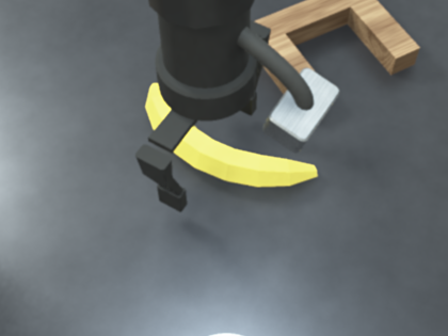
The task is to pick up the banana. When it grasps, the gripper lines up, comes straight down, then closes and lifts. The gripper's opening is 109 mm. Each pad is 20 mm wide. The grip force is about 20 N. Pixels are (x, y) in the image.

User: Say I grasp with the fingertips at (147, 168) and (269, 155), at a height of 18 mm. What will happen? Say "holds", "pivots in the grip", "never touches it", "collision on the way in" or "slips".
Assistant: collision on the way in
